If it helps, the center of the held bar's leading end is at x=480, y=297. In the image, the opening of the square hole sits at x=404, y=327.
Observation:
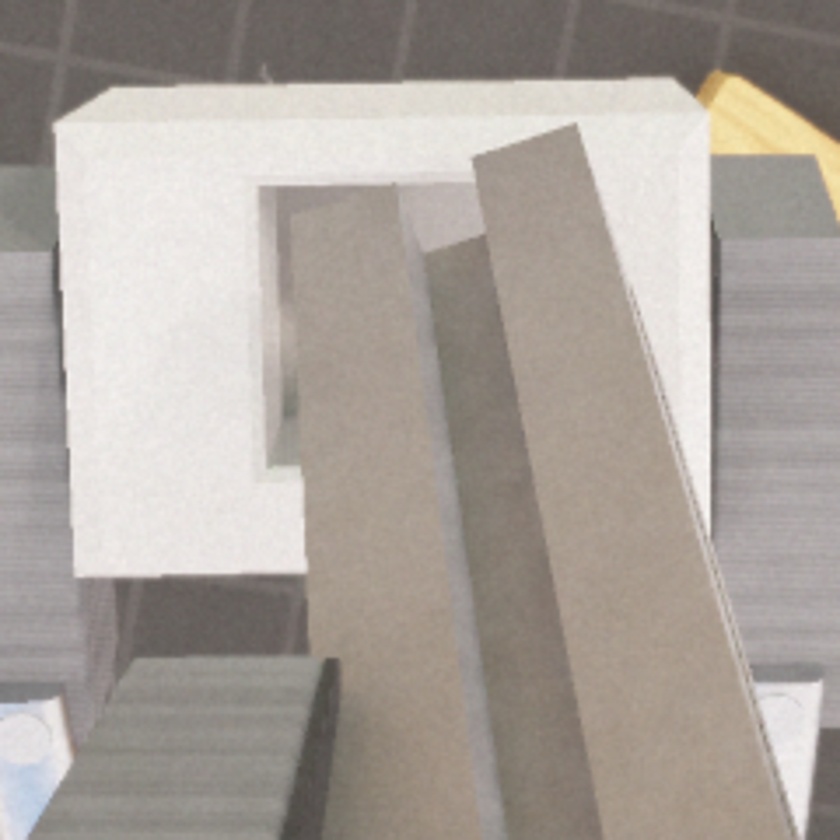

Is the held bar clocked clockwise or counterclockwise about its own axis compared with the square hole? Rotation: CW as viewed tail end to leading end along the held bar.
counterclockwise
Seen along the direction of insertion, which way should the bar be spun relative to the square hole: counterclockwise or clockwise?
It should be spun clockwise.
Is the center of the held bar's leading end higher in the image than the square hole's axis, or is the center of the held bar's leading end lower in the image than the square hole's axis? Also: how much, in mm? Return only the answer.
higher, 4 mm
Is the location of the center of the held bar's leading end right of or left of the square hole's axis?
right
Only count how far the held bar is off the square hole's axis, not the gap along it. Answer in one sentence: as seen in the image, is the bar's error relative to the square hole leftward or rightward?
Its error is rightward.
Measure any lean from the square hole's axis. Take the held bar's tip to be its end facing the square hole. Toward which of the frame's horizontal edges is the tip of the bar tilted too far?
Toward the top edge
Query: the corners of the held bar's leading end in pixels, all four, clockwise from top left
x=290, y=216, x=576, y=121, x=661, y=374, x=388, y=463
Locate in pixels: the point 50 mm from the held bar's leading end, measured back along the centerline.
x=555, y=710
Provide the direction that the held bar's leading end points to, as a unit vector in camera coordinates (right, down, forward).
[-0.11, -0.44, 0.89]
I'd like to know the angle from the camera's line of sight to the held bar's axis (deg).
25.8 degrees
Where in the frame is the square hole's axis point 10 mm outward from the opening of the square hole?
x=401, y=351
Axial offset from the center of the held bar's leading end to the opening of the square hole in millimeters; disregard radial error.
Hard to tell from nearly end-on: about 4 to 26 mm. A look from the side would settle it.
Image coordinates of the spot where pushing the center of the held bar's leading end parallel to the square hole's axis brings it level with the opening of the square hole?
x=479, y=274
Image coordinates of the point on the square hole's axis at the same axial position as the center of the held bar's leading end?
x=400, y=353
